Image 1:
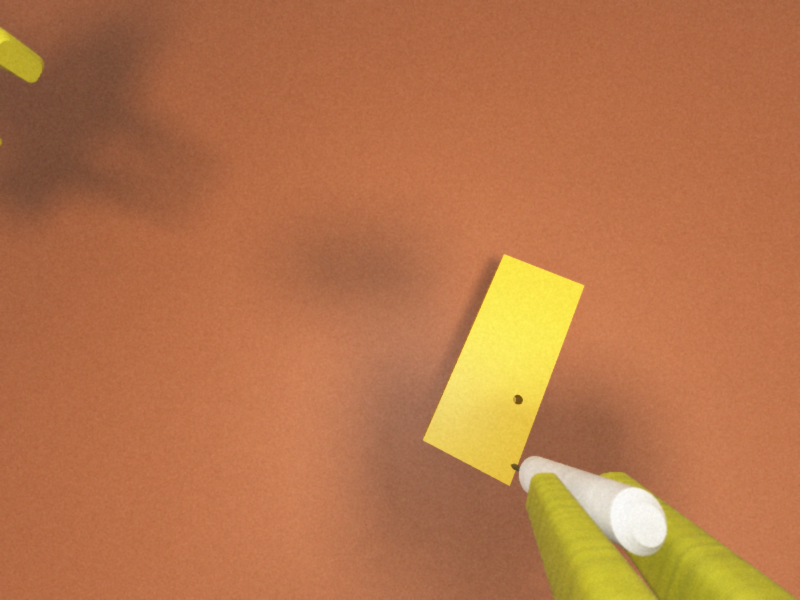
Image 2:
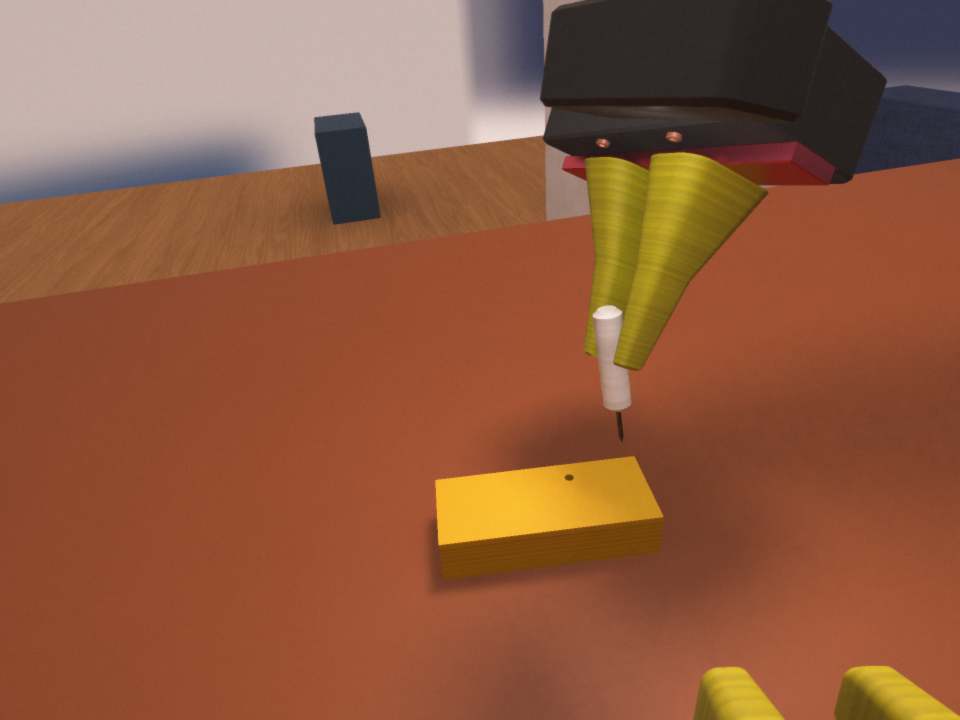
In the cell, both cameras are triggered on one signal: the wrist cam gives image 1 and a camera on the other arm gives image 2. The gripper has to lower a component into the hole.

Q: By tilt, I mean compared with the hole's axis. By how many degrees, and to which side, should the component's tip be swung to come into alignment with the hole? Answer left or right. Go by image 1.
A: 11 degrees, right
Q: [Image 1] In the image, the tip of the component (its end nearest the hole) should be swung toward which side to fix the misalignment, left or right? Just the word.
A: right
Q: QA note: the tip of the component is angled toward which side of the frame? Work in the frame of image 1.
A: Left
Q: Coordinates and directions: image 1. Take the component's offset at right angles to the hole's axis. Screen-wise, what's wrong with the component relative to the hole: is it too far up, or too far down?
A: It's too far down on the screen.
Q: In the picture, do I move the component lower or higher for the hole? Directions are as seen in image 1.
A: Move it higher in the picture.
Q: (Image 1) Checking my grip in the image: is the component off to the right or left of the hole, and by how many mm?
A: Left, 7.1 mm
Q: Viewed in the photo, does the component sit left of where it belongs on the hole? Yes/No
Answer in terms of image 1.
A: Yes
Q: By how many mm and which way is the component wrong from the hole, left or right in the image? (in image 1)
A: 7.1 mm left
